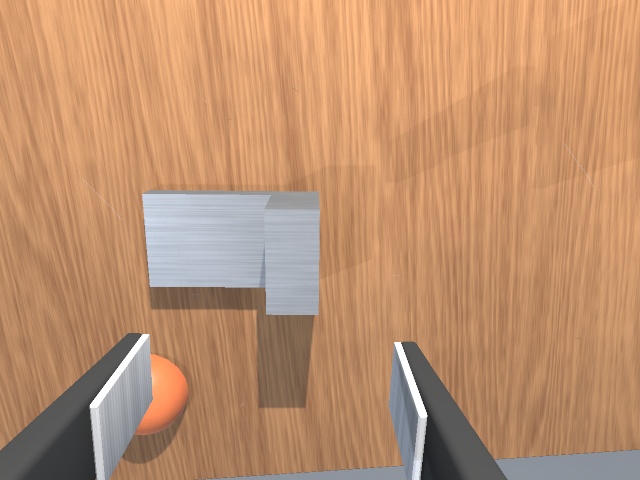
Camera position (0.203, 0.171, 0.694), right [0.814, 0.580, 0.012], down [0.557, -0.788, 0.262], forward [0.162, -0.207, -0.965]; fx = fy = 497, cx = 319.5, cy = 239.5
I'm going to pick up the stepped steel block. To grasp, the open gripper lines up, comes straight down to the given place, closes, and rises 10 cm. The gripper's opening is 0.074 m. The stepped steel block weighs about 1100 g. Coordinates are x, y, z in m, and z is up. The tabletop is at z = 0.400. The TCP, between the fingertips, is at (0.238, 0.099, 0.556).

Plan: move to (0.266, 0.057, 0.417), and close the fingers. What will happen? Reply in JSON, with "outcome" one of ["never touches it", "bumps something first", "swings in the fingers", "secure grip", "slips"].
{"outcome": "never touches it"}
